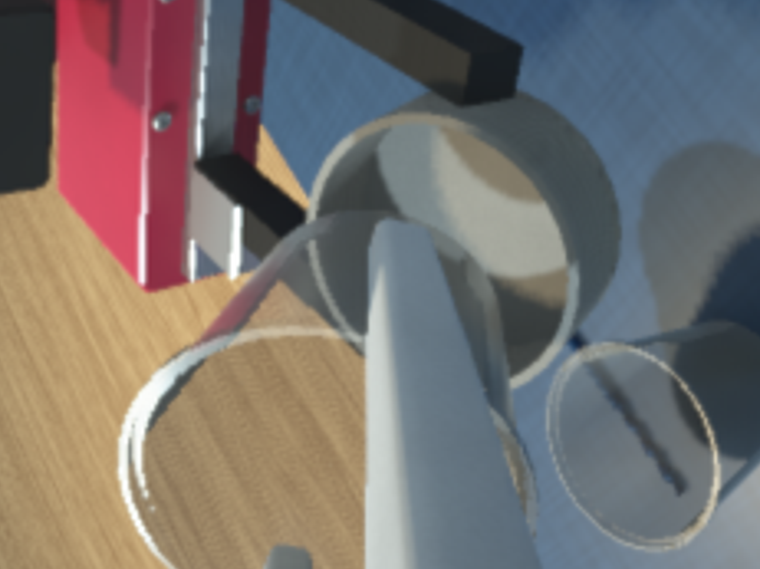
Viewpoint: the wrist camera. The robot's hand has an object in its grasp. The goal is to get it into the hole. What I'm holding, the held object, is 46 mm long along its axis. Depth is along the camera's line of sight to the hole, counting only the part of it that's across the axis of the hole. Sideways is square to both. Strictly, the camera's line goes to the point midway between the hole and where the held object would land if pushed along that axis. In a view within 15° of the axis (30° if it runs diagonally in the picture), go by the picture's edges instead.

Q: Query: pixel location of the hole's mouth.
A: [434, 261]
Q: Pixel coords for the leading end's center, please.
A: [374, 322]
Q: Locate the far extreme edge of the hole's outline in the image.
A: [351, 329]
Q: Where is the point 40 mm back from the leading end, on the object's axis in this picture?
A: [330, 478]
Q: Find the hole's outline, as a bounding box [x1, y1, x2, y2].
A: [315, 124, 568, 388]
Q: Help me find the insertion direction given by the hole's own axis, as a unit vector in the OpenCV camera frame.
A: [0.53, -0.33, 0.78]
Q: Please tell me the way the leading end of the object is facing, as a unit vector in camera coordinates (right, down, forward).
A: [0.19, -0.45, 0.88]
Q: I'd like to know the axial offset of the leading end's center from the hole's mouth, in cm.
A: 1.95 cm
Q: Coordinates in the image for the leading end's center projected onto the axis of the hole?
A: [380, 305]
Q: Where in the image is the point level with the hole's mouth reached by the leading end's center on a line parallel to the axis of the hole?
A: [429, 277]
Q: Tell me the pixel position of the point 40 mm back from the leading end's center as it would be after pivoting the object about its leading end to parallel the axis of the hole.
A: [230, 439]
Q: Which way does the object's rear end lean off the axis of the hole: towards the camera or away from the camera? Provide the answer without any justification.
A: towards
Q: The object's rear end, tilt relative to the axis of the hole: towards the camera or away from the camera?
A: towards
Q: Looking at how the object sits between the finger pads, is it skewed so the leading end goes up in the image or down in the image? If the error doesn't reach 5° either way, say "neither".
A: neither
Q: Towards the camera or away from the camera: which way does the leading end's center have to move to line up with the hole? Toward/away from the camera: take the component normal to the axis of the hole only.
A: towards
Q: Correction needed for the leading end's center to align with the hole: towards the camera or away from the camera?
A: towards
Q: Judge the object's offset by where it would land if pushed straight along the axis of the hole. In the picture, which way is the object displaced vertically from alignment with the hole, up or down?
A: Down
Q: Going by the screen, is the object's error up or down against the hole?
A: The error is down on the screen.
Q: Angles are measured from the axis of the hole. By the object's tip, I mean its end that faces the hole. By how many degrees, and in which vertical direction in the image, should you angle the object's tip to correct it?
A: 18° down
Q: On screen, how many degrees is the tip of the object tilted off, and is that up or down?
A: 18°, up
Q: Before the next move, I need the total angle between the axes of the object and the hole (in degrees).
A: 22°
